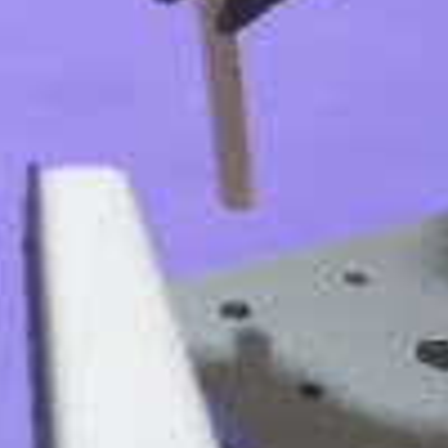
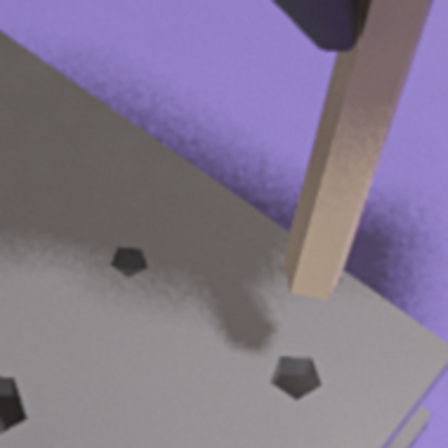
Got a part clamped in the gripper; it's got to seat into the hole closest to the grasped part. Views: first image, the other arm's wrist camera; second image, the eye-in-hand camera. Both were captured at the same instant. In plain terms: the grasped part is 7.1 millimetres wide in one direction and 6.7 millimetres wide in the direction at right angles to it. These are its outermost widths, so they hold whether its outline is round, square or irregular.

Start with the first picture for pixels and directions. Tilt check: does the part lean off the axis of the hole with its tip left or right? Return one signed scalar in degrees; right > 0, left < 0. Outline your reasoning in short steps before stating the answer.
Tip at (237, 202)
30 mm back along its center line: (222, 68)
If it were straight, that would be at (244, 66)
The difference has a component of 21.9 px left
At about 5.35 px/mm, that's 21.9 / 5.35 = 4.1 mm
Its tail end leans asin(4.1 / 30) = 8° that way, so its tip points right
Answer: 8

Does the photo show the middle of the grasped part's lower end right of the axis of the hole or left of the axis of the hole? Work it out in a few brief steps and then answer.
Tip at (237, 202), hole at (235, 310)
Gap along the axis ≈ 26.0 mm
Pushed straight in, it lands at (231, 311)
Its miss has a component of 4.3 px left
Scale that way ≈ 4.95 px/mm
Offset = 4.3 / 4.95 = 0.9 mm
Answer: left
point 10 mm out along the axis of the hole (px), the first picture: (237, 269)
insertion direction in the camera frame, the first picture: [0.03, 0.90, 0.42]
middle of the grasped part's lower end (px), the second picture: (310, 276)
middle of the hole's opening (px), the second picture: (296, 376)
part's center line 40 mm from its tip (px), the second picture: (387, 22)
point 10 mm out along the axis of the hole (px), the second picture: (299, 343)
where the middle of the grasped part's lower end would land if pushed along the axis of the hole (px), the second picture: (300, 371)

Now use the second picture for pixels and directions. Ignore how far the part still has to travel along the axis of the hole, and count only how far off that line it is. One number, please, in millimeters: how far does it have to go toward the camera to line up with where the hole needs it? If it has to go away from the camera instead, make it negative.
+0.8 mm
